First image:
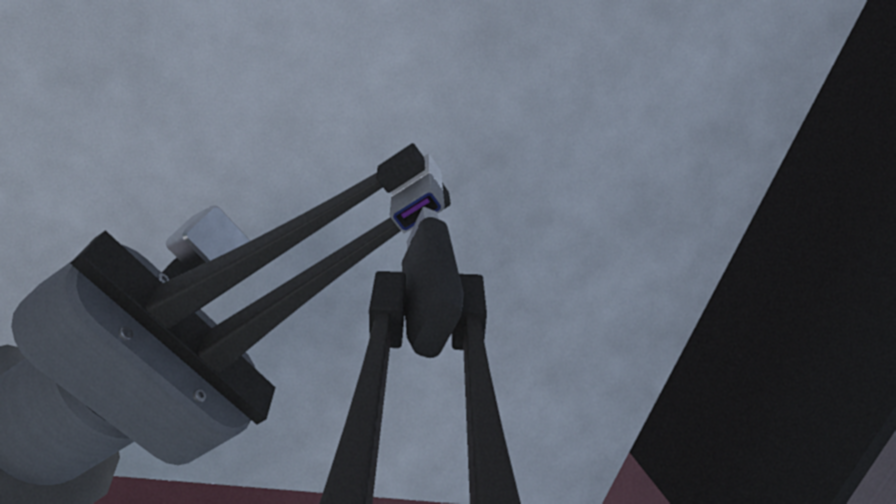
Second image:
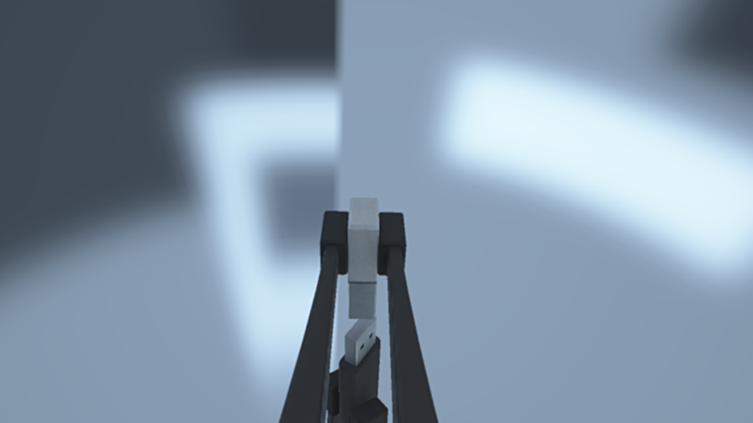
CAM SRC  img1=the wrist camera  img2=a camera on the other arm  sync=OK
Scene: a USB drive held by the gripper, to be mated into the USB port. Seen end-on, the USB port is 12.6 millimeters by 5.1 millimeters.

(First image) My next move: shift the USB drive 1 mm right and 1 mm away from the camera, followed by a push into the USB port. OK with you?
No. That move goes the wrong way. Swing the USB drive's tail end 3 deg left and 2 deg away from the camera, pivoting on its tip. Roll it 31 deg clockwise, as seen from its tail end. Shift the USB drive 1 mm left and 1 mm away from the camera. Then slide it straight in.

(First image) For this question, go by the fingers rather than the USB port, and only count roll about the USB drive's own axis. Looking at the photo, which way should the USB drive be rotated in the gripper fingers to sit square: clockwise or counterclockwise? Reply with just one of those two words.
counterclockwise
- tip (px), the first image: (421, 227)
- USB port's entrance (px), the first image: (417, 211)
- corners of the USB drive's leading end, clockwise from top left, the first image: (423, 206), (437, 212), (420, 247), (406, 241)
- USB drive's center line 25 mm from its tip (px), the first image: (427, 268)
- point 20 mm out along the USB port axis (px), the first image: (417, 242)
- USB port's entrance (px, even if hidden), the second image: (361, 300)
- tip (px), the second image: (360, 326)
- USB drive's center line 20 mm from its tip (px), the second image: (360, 366)
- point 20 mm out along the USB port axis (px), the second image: (360, 348)
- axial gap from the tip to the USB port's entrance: 12 mm
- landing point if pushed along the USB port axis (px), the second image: (361, 297)
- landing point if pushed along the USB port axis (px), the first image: (421, 209)
